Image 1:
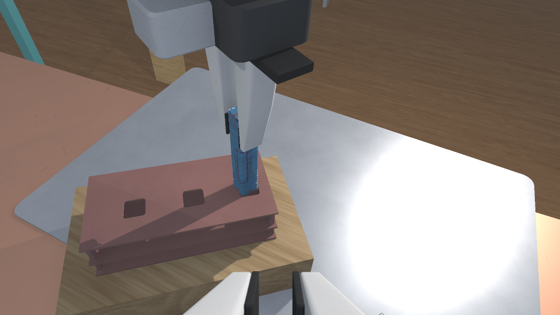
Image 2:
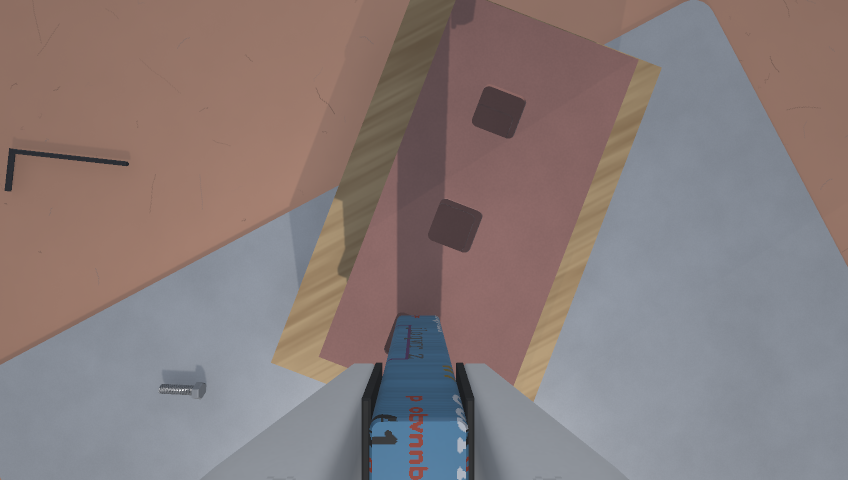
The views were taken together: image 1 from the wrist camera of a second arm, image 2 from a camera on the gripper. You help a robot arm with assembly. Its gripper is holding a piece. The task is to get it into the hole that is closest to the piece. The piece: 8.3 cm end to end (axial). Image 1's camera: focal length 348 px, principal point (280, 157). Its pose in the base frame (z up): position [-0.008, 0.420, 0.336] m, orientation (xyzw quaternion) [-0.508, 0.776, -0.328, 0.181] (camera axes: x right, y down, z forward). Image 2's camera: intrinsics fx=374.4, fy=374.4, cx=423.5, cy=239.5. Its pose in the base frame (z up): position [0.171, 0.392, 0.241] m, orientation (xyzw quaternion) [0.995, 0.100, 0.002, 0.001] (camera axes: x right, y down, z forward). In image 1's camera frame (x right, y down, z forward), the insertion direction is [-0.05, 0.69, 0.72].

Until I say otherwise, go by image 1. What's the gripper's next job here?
Twist the piece 21.0° clockwise, as seen from its back end. Move the piece 2.4 mm right and 1.7 mm to the near side. Then push it straight in.
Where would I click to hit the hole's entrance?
(248, 188)
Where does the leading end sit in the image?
(245, 186)
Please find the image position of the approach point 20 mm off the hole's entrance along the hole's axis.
(248, 173)
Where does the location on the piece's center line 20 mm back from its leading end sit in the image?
(245, 171)
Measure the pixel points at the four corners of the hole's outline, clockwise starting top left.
(236, 182), (255, 179), (260, 194), (240, 197)
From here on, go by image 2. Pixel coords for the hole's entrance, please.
(411, 339)
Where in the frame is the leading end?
(418, 336)
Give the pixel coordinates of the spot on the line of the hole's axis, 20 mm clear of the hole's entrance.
(409, 355)
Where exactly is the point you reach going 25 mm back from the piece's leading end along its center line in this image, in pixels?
(418, 357)
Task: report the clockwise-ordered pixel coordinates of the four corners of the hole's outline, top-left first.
(398, 310), (440, 326), (424, 368), (382, 352)
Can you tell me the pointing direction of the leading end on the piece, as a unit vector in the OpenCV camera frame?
[-0.02, -0.01, 1.00]
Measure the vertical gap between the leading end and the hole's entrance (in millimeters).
0.3
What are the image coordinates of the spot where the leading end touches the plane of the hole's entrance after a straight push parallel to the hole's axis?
(418, 336)
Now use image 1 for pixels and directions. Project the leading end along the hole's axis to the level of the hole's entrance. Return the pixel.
(245, 186)
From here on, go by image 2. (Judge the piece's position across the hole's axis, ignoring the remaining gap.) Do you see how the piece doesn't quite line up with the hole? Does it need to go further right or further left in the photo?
It needs to go further left.
